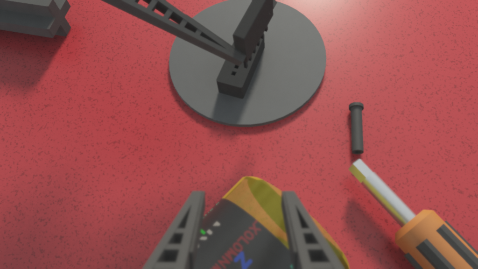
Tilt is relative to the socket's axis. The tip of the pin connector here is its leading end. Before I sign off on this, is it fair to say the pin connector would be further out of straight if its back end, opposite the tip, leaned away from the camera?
No

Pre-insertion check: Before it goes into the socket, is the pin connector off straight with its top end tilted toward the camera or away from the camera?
Its top end is tilted 7° toward the camera.

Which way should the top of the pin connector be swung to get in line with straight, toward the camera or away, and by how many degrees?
Away from the camera, 7°

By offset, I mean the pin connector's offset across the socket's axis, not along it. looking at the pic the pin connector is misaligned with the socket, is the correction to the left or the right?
to the left

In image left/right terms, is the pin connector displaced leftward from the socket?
No

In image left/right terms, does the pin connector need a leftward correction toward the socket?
Yes

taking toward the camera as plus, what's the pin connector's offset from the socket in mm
+9.0 mm

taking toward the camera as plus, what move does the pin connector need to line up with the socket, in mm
-9.0 mm

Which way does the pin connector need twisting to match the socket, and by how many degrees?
Counterclockwise, 7°
